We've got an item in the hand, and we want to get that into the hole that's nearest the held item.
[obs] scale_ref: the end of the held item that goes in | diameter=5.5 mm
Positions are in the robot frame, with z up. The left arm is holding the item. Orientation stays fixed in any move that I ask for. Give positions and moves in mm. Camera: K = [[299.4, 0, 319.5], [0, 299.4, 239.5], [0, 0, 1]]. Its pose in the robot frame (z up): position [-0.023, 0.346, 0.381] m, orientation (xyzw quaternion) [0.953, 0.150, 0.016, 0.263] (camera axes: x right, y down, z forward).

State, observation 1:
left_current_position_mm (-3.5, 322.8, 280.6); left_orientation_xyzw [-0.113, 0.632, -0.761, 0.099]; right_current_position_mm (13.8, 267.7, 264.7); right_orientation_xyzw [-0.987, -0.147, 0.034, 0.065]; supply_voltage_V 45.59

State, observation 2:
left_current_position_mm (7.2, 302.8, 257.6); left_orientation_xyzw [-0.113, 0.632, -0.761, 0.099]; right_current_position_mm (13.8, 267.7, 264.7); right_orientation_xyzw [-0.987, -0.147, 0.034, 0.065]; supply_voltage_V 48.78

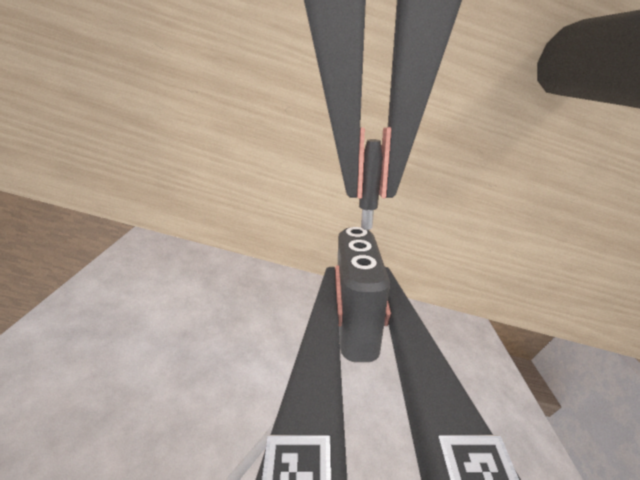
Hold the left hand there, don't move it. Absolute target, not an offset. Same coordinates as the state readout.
(7.2, 302.8, 257.6)
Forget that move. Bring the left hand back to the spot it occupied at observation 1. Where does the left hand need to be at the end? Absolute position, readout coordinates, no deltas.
(-3.5, 322.8, 280.6)
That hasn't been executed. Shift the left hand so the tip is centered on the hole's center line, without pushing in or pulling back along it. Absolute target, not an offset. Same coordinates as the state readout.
(3.1, 301.5, 255.8)
